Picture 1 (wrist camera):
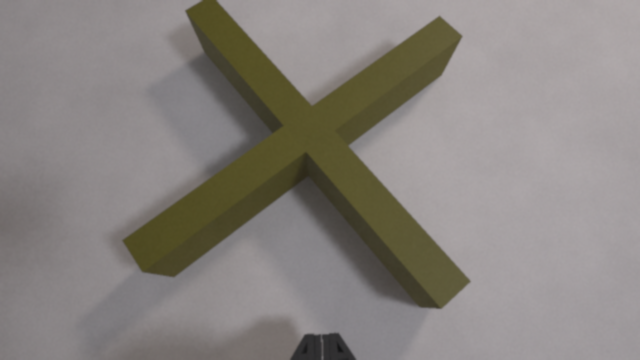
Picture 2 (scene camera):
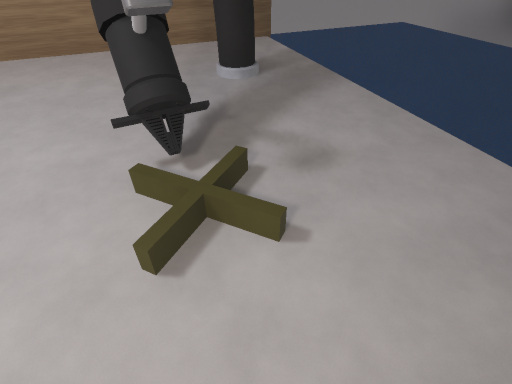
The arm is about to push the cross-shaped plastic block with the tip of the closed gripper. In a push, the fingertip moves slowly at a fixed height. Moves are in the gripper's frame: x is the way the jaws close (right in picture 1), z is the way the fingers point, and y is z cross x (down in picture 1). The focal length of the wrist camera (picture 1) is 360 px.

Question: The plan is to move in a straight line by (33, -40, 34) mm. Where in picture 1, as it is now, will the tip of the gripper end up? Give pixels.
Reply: (399, 203)

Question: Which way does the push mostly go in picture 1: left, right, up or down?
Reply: up

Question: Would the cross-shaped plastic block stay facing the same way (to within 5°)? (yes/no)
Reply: no

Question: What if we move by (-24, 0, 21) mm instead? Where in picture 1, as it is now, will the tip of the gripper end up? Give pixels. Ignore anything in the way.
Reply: (263, 308)

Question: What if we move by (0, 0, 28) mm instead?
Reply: (320, 295)

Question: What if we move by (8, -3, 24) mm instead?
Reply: (340, 295)
